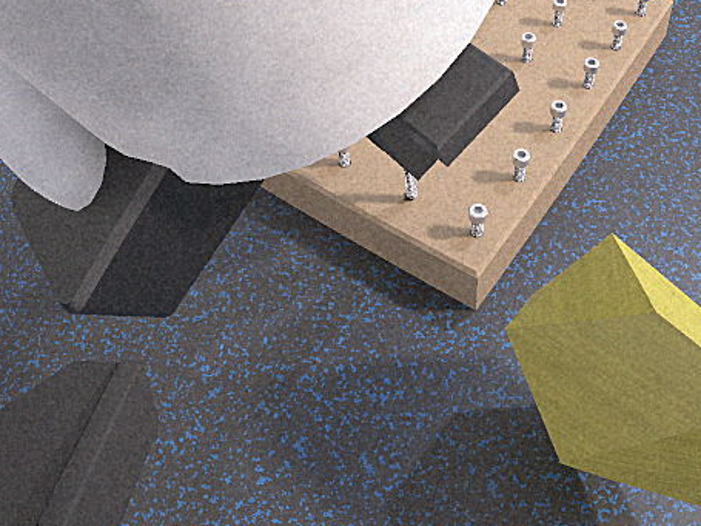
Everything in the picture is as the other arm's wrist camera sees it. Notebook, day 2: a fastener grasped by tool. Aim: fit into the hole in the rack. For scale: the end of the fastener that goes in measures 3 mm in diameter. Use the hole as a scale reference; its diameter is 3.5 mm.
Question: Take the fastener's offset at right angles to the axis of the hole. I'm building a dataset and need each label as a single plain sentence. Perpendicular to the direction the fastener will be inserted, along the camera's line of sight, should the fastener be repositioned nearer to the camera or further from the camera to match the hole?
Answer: It should be repositioned further from the camera.

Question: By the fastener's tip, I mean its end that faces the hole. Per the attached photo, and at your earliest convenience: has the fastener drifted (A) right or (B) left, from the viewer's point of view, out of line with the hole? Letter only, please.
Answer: A

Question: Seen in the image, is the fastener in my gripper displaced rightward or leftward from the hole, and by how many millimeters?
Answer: Rightward, 1 mm
